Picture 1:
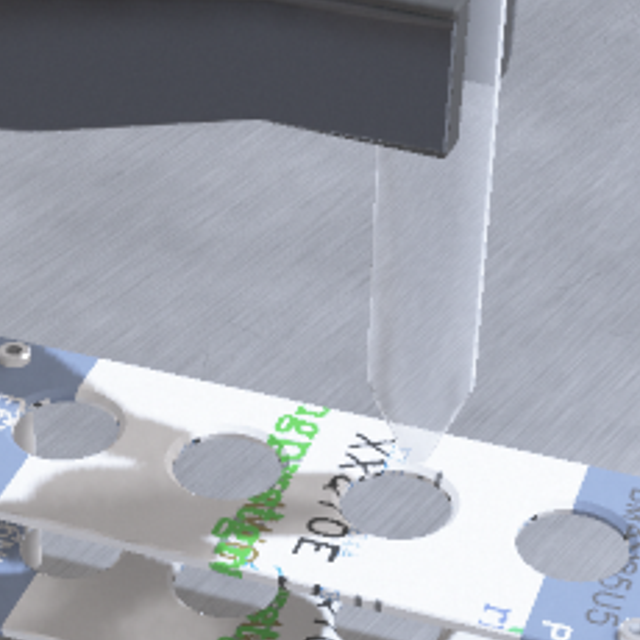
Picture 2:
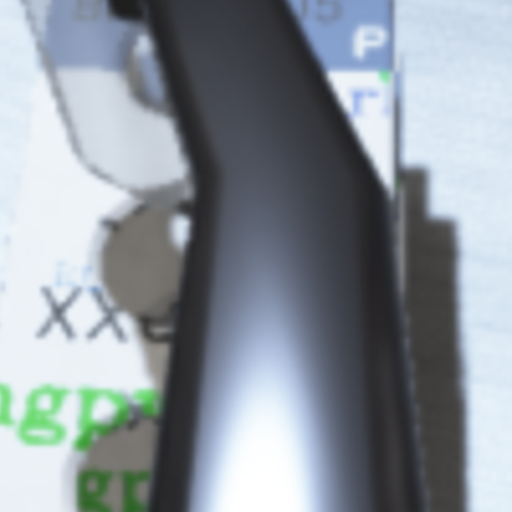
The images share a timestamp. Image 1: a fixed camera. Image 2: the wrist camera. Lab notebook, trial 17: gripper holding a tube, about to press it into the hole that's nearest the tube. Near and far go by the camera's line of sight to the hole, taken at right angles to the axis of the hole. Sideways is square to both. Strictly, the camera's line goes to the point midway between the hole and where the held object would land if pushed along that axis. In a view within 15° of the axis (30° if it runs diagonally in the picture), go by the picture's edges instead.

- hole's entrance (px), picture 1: (396, 499)
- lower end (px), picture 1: (415, 455)
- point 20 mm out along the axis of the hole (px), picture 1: (403, 395)
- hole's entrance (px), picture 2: (175, 256)
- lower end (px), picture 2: (165, 194)
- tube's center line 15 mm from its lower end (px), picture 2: (143, 119)
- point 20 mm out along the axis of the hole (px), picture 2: (145, 162)
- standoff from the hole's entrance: 9.4 mm
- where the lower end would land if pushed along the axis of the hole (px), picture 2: (178, 237)
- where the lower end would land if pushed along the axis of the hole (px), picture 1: (412, 503)
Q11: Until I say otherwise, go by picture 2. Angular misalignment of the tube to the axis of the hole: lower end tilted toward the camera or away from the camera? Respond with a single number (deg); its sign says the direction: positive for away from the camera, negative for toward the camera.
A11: 1
